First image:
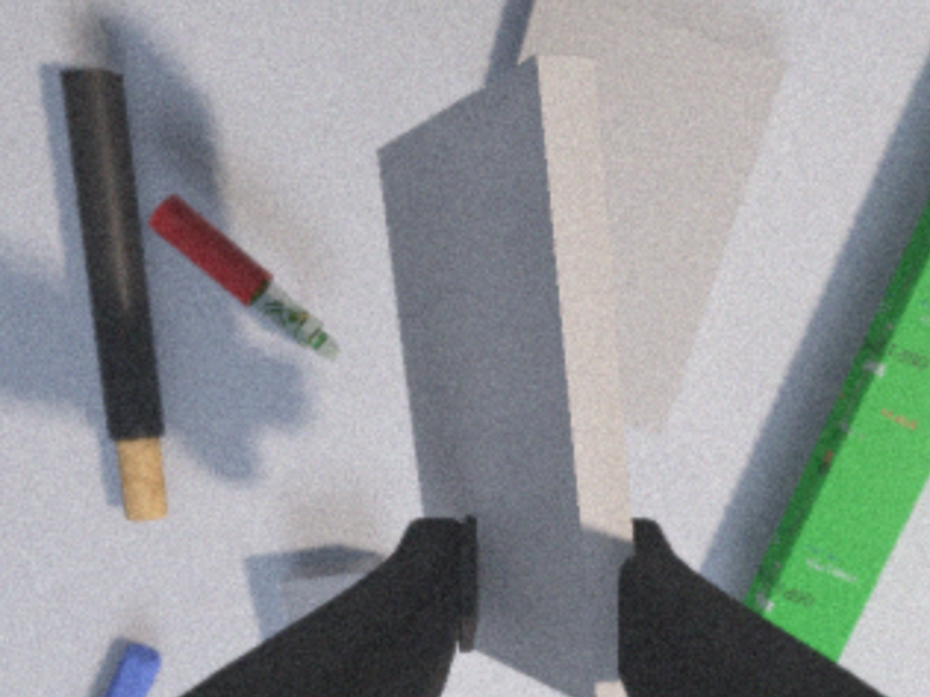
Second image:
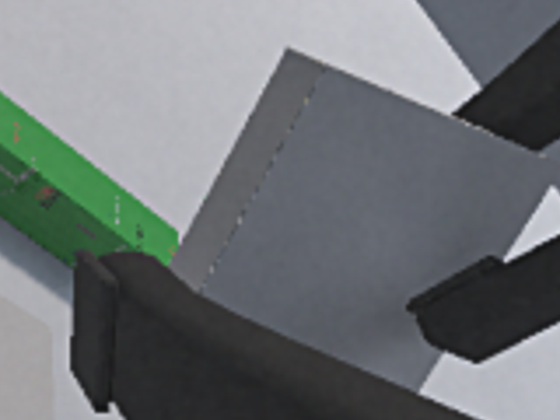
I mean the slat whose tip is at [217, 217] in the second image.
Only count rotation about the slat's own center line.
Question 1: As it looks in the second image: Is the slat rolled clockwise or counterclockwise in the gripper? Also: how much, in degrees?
counterclockwise, 29°
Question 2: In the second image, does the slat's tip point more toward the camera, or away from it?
toward
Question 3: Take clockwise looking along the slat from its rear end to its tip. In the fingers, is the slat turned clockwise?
yes
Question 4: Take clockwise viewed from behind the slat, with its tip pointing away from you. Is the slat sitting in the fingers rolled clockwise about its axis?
yes
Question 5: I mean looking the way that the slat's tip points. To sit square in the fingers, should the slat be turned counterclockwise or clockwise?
counterclockwise
